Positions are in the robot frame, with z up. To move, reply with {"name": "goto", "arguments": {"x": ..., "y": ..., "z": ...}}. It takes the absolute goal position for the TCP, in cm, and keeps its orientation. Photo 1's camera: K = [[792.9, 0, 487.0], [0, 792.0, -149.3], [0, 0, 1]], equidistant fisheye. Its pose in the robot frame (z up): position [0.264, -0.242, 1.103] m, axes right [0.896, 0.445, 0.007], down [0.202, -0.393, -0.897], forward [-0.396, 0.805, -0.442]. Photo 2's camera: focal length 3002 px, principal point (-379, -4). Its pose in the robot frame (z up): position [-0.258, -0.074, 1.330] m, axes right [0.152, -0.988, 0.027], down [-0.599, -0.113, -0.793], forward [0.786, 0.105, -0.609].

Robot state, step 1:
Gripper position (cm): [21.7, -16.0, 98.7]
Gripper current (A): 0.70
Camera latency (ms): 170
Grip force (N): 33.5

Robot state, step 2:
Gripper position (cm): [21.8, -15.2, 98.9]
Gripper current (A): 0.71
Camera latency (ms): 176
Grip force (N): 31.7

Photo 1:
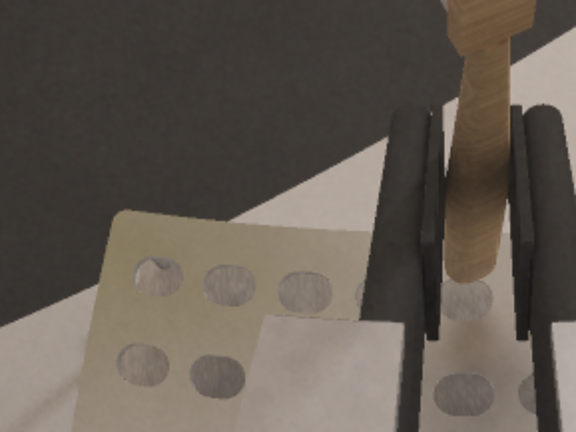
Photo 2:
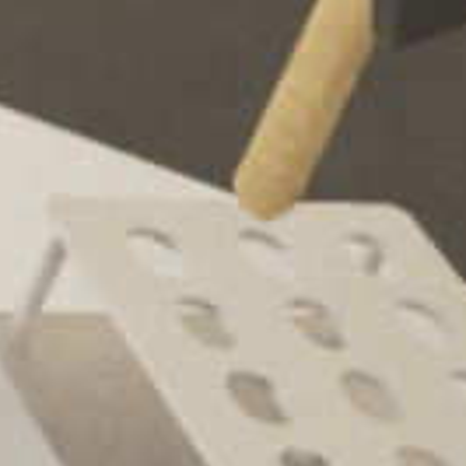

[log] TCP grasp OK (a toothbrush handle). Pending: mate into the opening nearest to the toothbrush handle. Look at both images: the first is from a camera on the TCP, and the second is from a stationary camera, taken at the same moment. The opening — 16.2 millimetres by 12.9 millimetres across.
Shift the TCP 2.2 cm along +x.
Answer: {"name": "goto", "arguments": {"x": 24.0, "y": -15.2, "z": 98.9}}
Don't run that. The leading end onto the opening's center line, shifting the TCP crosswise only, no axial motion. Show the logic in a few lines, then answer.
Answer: Now at [21.8, -15.2, 98.9]
Move by [-0.2, -0.1, 0.0]
x: 21.8 - 0.2 = 21.6
y: -15.2 - 0.1 = -15.3
z: 98.9 + 0.0 = 98.9
Final answer: {"name": "goto", "arguments": {"x": 21.6, "y": -15.3, "z": 98.9}}
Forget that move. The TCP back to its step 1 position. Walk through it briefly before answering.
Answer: Now at [21.8, -15.2, 98.9]
Move by [-0.1, -0.8, -0.2]
x: 21.8 - 0.1 = 21.7
y: -15.2 - 0.8 = -16.0
z: 98.9 - 0.2 = 98.7
Final answer: {"name": "goto", "arguments": {"x": 21.7, "y": -16.0, "z": 98.7}}
